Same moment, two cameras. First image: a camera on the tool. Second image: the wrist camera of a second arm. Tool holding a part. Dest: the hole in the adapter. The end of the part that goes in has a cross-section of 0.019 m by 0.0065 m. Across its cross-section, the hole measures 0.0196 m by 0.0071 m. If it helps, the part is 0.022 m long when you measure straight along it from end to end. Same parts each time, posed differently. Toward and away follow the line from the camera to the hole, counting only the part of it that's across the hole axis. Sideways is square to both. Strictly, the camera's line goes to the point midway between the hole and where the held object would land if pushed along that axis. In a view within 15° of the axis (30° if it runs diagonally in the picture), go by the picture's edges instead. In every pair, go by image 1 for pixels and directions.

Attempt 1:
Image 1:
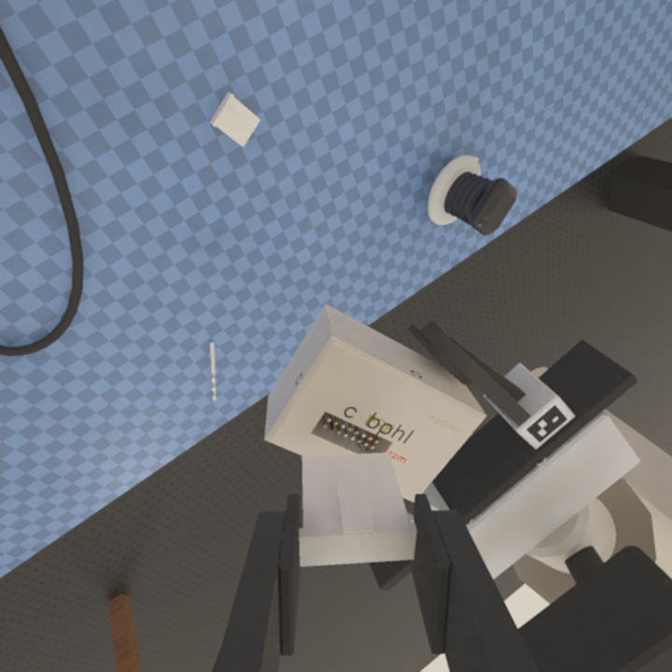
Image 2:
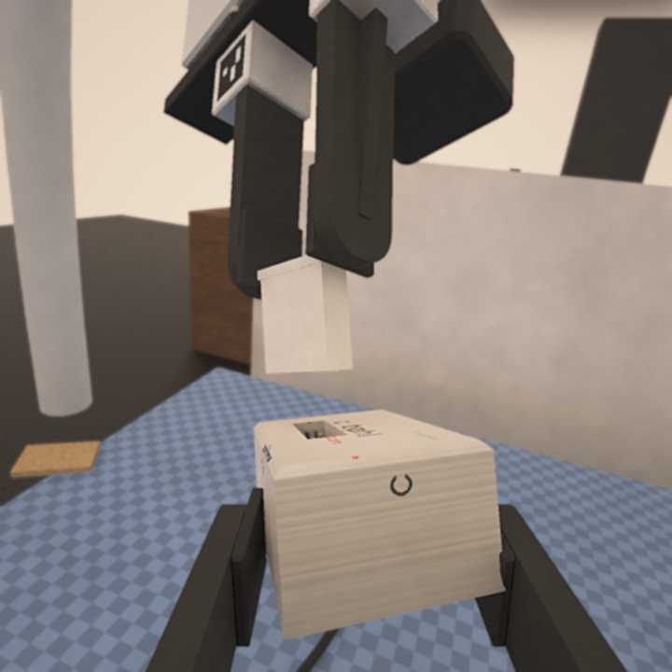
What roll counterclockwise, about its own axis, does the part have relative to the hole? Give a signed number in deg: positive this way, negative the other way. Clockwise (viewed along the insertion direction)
31

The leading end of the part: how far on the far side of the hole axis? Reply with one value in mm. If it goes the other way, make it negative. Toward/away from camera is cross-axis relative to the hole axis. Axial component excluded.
-1

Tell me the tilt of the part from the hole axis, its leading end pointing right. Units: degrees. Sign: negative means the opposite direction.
0

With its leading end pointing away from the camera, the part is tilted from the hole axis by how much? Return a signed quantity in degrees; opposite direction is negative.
1

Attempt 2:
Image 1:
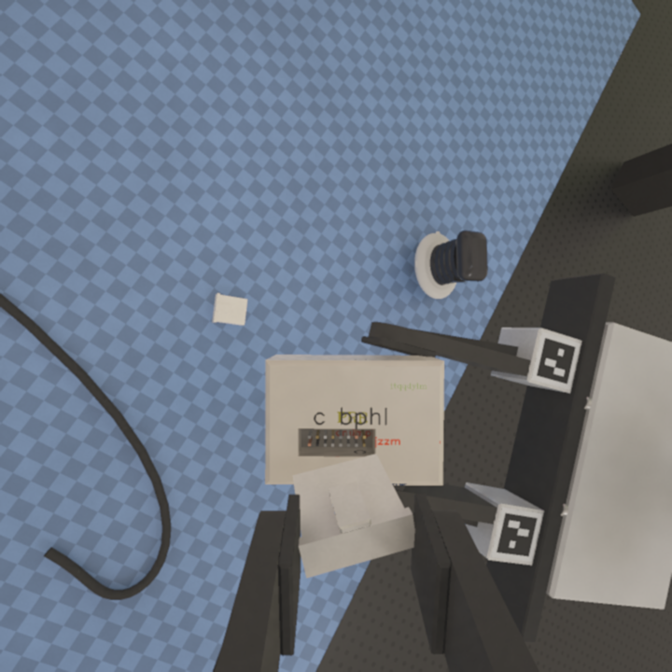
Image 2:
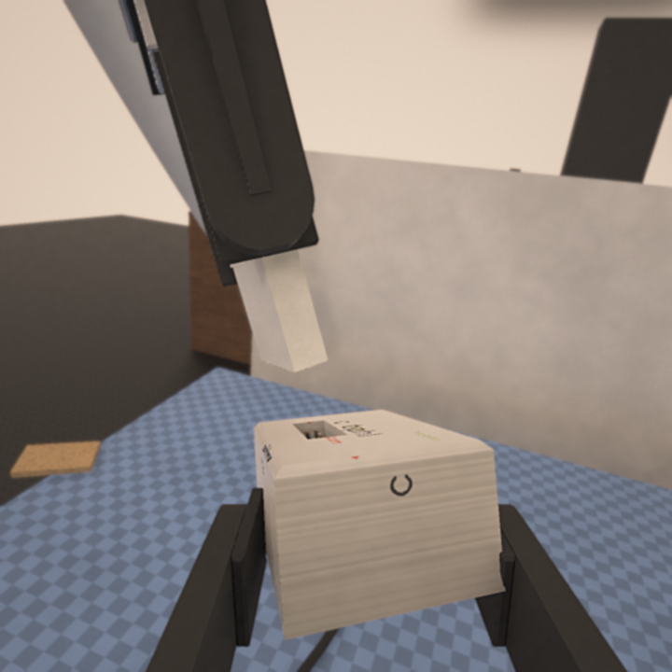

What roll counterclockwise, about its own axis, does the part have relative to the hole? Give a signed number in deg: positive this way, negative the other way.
12

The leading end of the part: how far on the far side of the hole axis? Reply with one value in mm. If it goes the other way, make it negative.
4

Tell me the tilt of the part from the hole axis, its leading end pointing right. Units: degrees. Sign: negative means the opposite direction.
-10

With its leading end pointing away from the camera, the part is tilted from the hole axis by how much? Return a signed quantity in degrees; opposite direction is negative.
-14

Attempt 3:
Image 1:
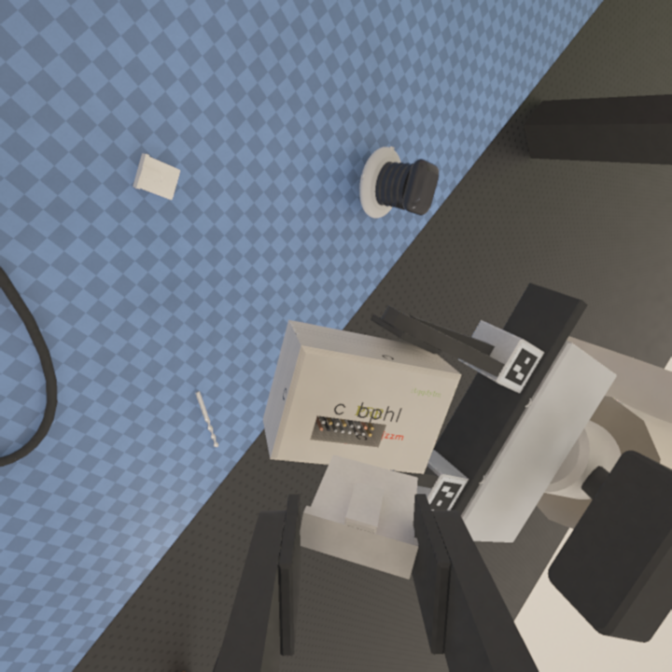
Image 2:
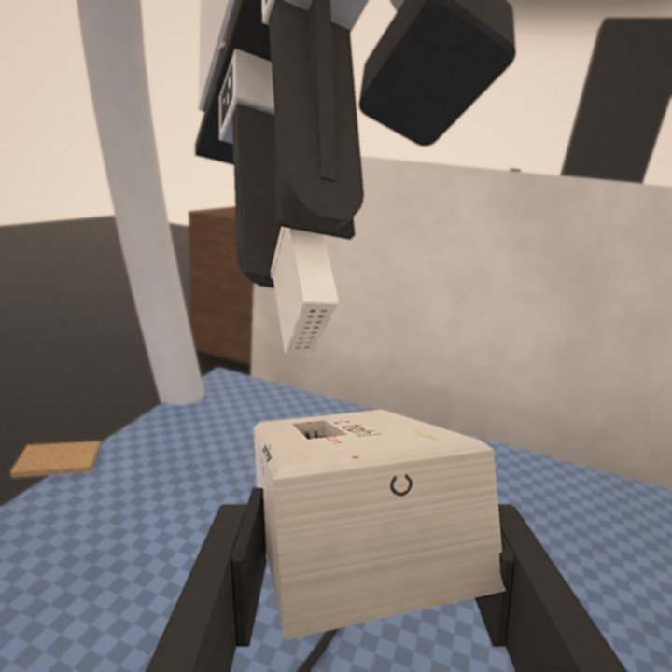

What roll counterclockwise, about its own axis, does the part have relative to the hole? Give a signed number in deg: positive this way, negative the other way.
6

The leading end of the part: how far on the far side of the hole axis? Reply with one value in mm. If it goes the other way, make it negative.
0

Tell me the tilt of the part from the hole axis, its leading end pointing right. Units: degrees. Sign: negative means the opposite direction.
21

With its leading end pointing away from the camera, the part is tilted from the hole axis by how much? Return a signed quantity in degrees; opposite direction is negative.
17
